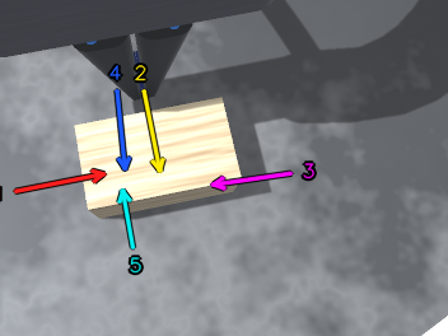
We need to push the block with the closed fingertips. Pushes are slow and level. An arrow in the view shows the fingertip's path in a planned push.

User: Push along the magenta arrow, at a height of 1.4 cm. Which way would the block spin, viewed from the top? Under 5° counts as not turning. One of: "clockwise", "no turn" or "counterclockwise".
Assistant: clockwise

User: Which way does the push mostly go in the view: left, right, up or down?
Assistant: left
